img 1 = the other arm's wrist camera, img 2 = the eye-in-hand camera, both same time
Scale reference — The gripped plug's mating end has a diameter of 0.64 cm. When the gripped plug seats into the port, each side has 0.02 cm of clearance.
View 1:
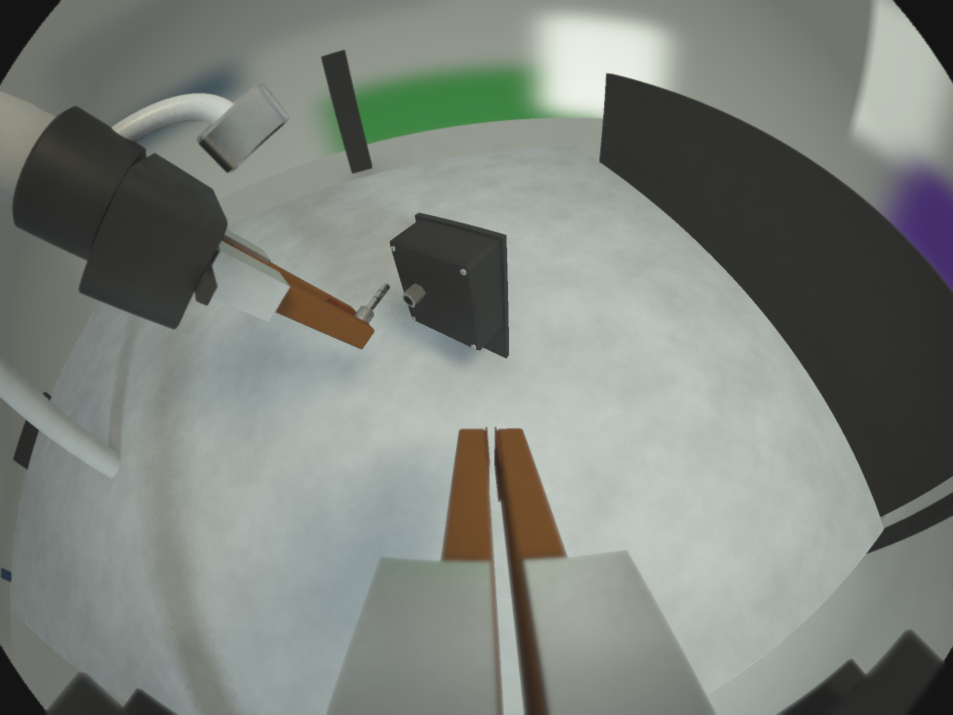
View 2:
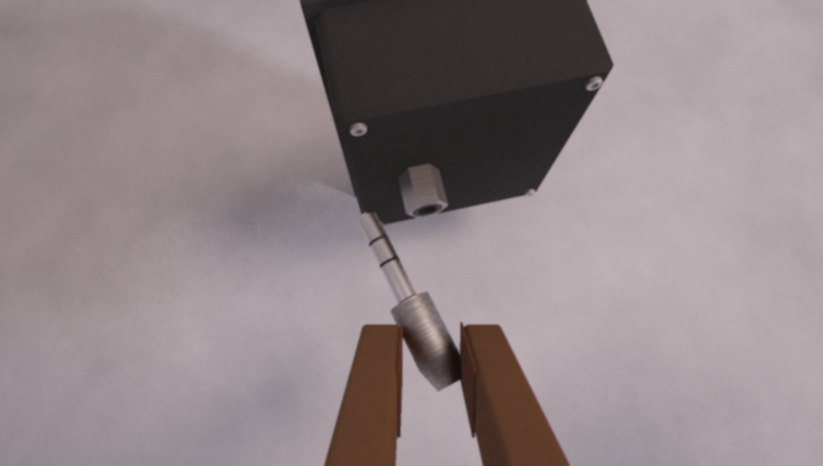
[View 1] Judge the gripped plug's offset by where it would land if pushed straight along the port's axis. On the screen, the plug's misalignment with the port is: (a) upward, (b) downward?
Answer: (a) upward
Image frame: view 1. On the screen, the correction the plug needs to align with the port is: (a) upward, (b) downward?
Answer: (b) downward
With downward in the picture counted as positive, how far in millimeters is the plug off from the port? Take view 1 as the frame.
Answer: -20.0 mm
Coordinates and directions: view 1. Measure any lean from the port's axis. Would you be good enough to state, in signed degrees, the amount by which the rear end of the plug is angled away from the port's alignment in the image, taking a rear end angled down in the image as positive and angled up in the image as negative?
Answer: +9.6°
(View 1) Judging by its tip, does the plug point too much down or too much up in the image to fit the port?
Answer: up
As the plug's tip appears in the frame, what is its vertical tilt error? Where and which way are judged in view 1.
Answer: Tip tilted up
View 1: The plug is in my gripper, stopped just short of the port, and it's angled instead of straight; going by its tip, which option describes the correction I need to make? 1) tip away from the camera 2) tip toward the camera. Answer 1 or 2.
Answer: 2
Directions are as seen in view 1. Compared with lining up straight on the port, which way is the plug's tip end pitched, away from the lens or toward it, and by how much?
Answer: Away from the lens, 10.5°
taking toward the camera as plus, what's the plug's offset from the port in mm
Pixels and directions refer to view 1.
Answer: -8.5 mm
